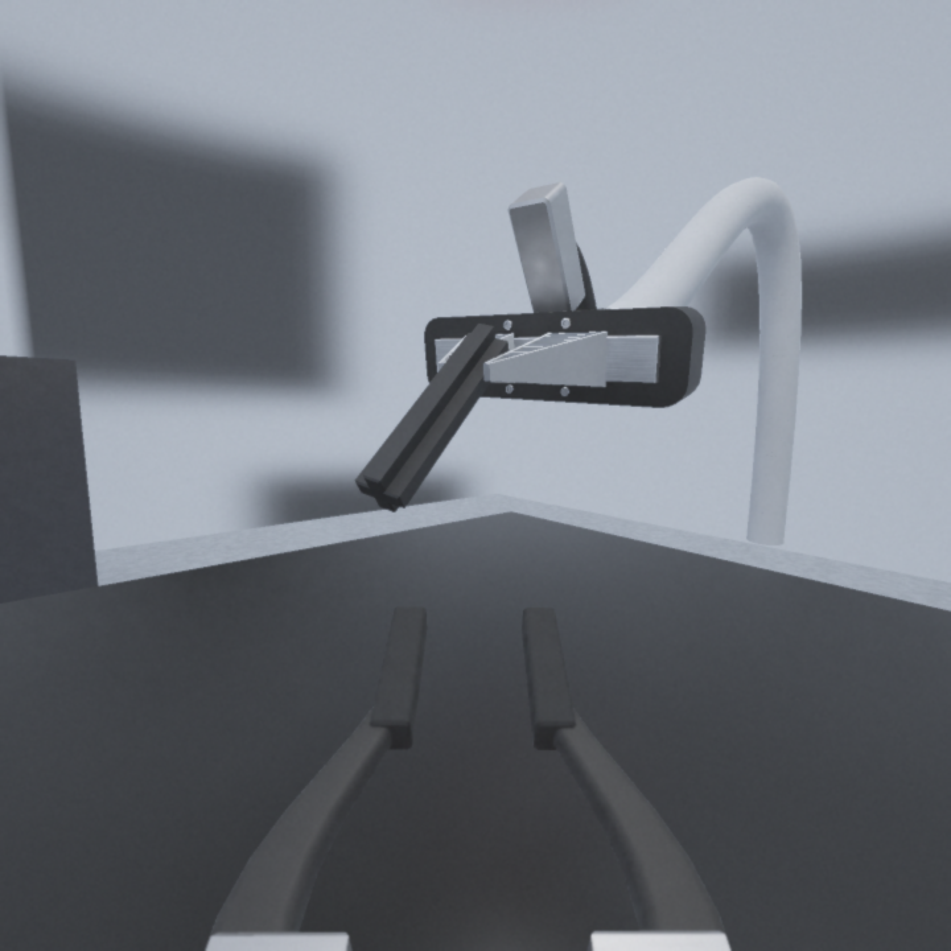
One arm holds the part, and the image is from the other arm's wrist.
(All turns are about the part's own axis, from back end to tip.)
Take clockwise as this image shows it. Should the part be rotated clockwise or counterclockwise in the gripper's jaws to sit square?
Counterclockwise
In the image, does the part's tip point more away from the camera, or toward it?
Toward
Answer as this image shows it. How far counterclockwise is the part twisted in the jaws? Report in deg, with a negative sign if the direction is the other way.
-13
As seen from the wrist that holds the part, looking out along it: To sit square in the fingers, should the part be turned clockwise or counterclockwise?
Clockwise
